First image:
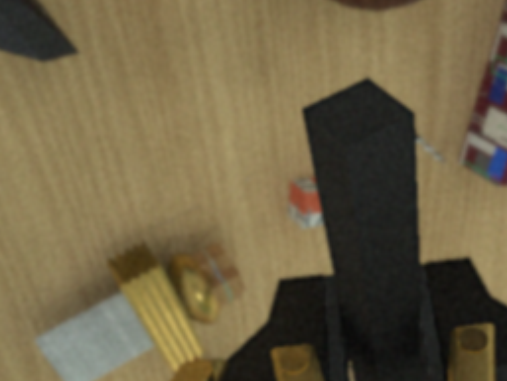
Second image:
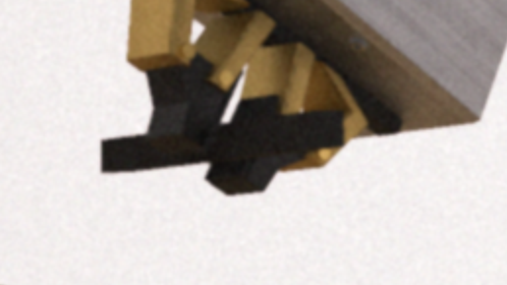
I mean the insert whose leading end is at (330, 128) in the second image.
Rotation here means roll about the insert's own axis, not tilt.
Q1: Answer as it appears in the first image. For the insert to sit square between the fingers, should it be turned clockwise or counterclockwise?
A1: Clockwise
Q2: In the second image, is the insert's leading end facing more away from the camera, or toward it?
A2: Toward
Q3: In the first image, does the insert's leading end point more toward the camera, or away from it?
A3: Toward
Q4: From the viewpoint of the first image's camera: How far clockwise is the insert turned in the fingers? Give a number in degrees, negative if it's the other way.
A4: -30
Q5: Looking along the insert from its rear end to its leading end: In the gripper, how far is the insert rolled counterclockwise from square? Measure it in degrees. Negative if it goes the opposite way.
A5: -30
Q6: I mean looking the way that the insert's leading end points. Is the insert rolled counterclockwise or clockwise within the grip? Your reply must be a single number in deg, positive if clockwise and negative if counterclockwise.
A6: 30
